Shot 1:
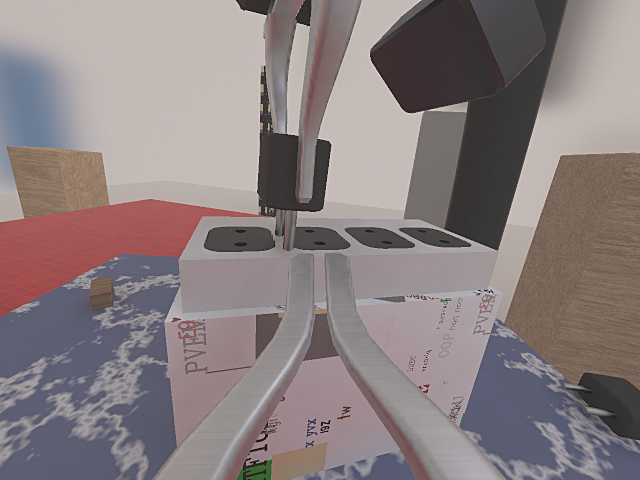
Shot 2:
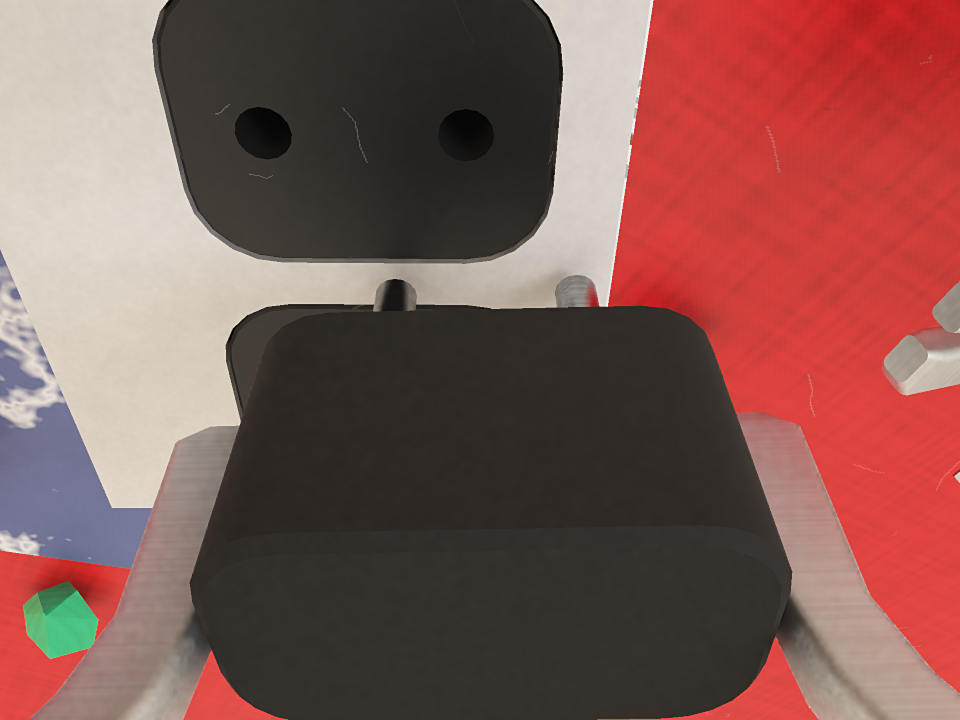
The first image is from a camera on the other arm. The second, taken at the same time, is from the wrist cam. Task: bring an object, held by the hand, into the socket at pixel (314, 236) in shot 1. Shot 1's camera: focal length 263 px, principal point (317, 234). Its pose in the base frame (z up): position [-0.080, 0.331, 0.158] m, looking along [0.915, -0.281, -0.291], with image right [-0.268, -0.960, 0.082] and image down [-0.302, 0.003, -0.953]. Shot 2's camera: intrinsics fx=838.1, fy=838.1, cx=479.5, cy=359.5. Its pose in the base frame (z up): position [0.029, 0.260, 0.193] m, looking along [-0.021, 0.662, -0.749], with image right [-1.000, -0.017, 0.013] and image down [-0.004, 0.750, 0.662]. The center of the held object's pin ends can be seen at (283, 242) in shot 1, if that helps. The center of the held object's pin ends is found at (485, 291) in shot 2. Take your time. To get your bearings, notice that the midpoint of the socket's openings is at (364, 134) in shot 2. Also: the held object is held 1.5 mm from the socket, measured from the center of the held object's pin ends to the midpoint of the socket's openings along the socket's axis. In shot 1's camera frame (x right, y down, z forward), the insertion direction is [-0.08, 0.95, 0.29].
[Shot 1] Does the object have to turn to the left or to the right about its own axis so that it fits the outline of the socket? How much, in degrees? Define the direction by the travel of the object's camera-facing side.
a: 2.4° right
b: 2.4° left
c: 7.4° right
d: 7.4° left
b

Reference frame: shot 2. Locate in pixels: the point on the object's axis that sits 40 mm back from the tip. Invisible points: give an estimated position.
(490, 617)

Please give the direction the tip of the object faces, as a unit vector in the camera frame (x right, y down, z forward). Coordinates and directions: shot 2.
[0.00, -0.63, 0.78]

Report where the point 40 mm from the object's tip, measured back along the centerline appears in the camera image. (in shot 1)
(292, 144)

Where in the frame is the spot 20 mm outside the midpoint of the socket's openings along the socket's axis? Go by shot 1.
(317, 196)

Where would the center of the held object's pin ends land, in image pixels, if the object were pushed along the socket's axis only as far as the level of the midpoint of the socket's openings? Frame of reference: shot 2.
(485, 283)

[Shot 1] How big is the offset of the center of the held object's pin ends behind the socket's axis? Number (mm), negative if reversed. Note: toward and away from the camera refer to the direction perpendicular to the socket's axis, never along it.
-15.3

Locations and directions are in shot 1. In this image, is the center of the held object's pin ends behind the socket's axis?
no

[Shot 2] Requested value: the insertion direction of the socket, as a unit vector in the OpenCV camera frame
[-0.01, -0.66, 0.75]

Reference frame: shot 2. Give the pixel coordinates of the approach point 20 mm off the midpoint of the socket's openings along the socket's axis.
(341, 255)

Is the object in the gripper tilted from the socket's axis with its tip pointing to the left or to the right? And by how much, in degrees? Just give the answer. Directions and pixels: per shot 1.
left, 2.3°

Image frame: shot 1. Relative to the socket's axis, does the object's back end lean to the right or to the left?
right

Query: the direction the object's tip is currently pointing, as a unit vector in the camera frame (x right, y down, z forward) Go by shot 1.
[-0.12, 0.96, 0.27]

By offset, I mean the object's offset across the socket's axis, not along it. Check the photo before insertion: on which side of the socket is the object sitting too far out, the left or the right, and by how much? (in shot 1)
The left, 14.0 mm

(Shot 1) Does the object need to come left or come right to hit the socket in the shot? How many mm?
Right, 14.0 mm

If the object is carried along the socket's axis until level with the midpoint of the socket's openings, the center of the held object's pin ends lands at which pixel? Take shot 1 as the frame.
(283, 245)

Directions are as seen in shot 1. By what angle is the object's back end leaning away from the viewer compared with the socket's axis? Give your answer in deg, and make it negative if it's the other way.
1.2

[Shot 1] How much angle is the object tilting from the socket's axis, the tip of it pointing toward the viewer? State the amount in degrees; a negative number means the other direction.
1.2

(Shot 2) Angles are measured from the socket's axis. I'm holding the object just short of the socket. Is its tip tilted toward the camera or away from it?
Away from the camera.
